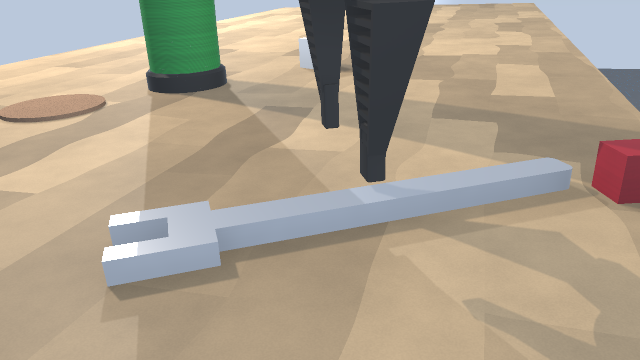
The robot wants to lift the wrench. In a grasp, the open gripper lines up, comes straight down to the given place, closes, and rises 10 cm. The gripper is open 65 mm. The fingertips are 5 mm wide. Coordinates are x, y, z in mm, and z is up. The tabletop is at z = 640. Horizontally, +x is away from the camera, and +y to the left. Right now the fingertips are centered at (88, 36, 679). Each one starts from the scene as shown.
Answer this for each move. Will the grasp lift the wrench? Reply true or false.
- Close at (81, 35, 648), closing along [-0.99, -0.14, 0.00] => true
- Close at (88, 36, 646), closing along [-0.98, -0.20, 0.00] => true
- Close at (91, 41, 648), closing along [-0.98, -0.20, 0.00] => true
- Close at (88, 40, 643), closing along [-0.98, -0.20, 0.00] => true
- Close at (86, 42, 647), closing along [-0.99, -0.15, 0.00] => true
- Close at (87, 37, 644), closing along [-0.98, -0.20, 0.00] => true
